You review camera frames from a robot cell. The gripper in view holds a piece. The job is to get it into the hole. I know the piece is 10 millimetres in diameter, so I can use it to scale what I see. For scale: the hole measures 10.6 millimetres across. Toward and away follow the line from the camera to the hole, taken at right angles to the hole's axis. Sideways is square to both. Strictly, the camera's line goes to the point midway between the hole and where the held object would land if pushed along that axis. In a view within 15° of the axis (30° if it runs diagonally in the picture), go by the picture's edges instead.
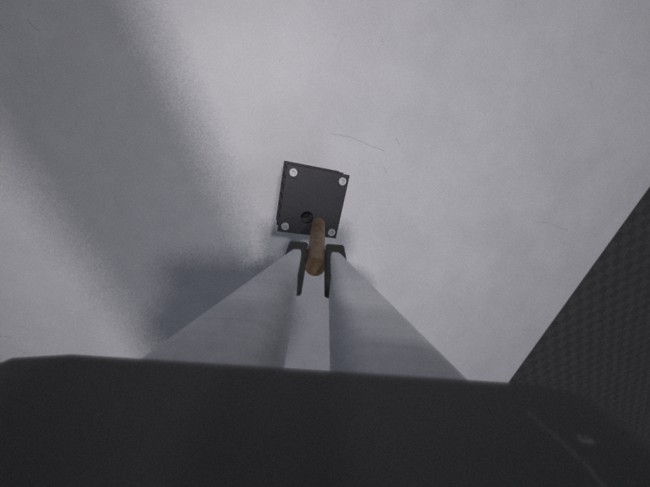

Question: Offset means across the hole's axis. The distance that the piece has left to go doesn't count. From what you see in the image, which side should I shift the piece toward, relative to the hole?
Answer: The left
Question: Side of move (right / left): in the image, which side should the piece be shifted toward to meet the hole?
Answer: Left
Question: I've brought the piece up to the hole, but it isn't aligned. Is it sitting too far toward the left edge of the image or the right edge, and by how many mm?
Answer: The right edge, 5.4 mm
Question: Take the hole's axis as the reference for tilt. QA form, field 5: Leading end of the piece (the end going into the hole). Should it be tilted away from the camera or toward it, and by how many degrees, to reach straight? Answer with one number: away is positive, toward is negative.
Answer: -7°
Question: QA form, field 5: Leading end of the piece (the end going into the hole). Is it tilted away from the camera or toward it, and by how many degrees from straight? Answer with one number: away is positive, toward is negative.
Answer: 7°
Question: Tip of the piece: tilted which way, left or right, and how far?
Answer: 9° to the right
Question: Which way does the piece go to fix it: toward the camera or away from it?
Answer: Toward the camera, 4.9 mm.
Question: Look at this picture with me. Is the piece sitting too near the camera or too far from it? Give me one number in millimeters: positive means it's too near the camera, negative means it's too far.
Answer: -4.9 mm
